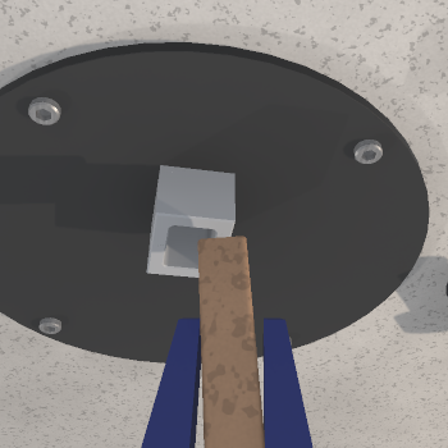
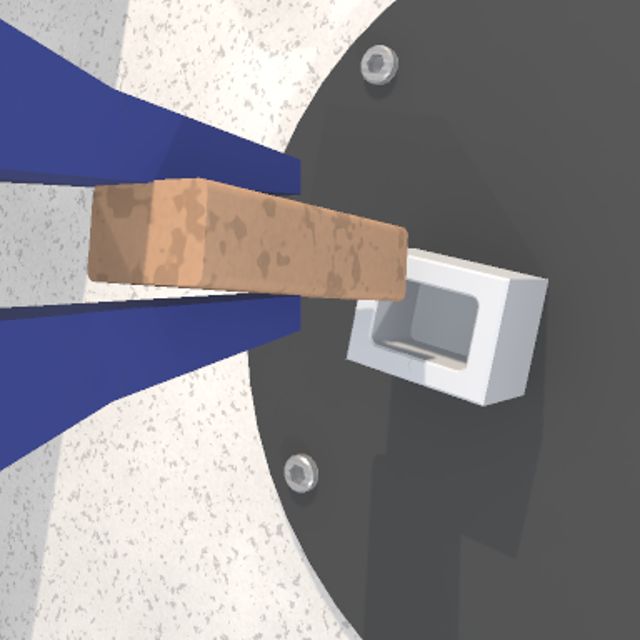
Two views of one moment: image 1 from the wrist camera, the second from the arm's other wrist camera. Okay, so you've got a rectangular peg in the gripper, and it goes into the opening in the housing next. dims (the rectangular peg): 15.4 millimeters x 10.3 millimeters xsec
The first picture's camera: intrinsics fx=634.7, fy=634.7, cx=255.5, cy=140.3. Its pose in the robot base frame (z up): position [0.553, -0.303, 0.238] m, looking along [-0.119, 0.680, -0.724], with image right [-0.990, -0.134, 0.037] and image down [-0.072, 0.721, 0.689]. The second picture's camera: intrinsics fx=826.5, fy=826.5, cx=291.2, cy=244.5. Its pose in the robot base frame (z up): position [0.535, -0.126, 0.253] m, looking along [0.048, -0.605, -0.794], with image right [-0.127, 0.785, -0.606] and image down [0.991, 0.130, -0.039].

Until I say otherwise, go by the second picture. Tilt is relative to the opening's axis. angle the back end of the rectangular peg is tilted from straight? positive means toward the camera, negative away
+4°

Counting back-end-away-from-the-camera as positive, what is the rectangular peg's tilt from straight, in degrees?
-4 degrees

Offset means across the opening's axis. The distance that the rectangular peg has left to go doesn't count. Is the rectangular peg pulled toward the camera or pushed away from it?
pushed

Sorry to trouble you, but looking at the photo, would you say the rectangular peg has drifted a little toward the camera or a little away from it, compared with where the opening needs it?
away

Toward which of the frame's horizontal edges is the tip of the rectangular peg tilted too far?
Toward the bottom edge

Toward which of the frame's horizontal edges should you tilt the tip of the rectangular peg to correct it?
Toward the top edge

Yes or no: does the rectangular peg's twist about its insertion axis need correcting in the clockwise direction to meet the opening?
Yes

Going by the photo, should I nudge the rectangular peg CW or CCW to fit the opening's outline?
Nudge it 11° CW.

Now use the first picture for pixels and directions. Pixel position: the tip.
(223, 257)

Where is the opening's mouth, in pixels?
(189, 249)

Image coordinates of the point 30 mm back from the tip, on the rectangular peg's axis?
(231, 394)

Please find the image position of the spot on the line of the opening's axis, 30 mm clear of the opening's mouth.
(183, 371)

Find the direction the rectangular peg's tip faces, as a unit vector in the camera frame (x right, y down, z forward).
[-0.09, -0.73, 0.68]

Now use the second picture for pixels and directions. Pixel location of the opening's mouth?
(421, 321)

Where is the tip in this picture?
(357, 263)

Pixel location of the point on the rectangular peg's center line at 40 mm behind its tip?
(165, 235)

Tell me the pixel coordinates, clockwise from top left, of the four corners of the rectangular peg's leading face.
(312, 227), (408, 226), (405, 301), (309, 297)

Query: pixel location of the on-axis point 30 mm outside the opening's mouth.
(295, 330)

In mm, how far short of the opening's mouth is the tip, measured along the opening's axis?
7 mm

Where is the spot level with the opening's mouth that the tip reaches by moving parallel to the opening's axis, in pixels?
(383, 264)

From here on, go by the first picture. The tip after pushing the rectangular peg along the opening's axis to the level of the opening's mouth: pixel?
(223, 230)
